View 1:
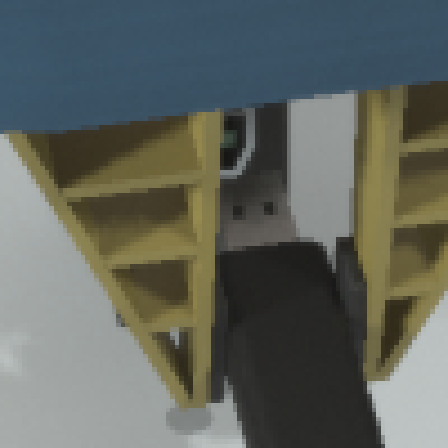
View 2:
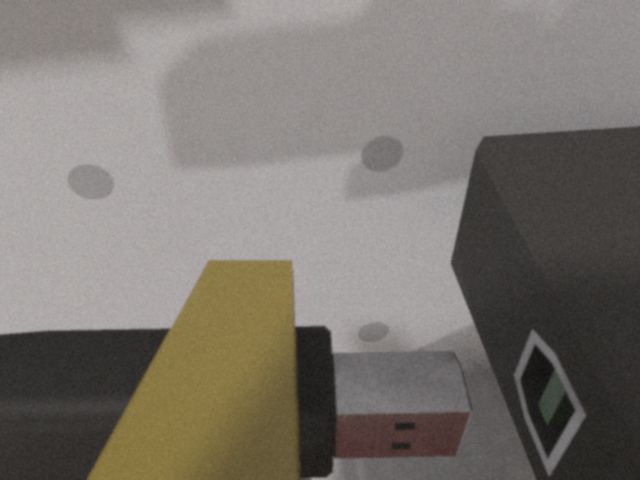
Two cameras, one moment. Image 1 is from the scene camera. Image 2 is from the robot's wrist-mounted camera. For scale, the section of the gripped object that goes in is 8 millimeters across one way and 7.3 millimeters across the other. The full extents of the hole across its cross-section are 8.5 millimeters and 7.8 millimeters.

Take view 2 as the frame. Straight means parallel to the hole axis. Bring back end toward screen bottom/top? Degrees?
Toward screen bottom, 5°
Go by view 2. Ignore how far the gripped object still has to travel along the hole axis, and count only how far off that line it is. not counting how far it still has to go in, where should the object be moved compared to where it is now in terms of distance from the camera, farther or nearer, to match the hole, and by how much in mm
nearer, 3 mm
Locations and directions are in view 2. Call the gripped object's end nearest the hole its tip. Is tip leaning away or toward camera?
toward
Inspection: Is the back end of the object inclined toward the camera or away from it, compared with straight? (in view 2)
The back end is inclined 3° away from the camera.
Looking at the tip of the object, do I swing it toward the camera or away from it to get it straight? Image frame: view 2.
Away
